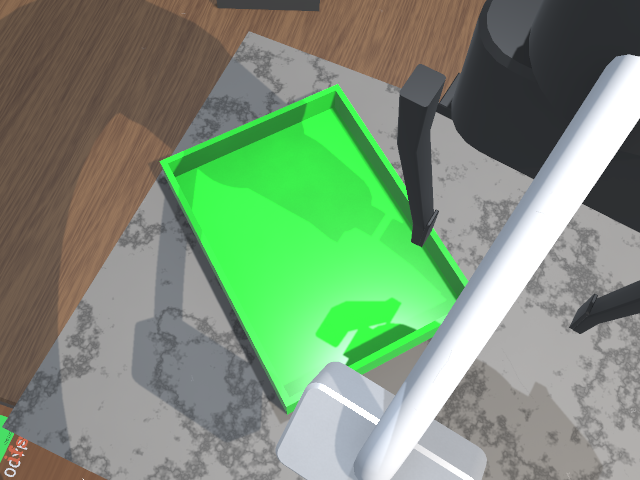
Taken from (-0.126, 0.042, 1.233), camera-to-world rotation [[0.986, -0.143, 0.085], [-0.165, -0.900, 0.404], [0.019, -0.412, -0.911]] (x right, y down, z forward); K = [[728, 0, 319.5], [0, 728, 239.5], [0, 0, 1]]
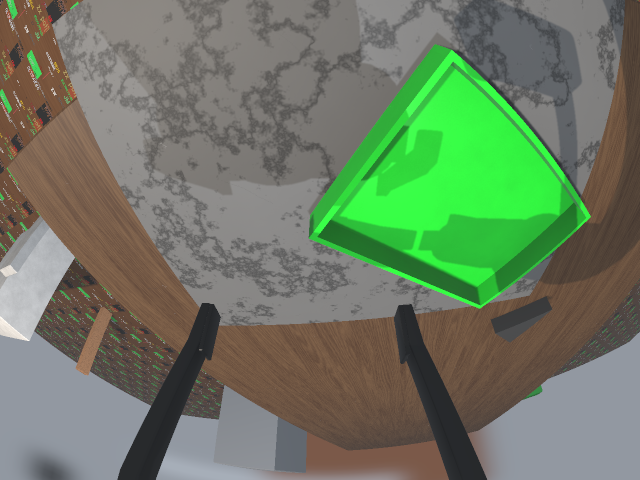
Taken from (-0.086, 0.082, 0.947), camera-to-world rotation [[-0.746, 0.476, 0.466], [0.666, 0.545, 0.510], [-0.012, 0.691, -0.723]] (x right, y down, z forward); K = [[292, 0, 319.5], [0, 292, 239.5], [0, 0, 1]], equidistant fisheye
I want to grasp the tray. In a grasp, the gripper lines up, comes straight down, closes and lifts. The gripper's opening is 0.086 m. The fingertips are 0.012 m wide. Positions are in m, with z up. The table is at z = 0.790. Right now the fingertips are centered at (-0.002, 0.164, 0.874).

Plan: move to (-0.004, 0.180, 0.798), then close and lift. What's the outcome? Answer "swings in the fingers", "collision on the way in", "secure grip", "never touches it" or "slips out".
secure grip

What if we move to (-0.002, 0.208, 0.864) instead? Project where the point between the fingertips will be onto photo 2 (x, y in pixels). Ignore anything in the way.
(358, 327)

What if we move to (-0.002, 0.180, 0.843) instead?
(327, 278)
